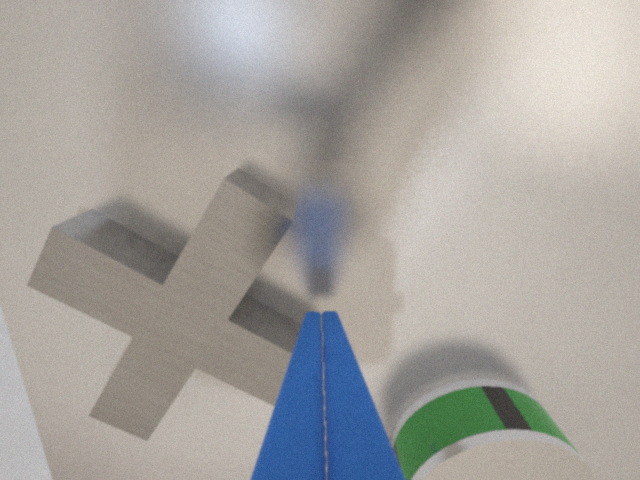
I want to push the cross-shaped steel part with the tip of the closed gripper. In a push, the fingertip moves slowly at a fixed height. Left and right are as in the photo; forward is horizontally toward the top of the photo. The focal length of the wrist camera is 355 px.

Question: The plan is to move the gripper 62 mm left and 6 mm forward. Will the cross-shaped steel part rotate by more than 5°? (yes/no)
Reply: no

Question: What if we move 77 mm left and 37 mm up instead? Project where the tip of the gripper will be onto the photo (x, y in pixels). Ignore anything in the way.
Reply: [73, 397]

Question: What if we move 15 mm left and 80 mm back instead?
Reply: [290, 468]
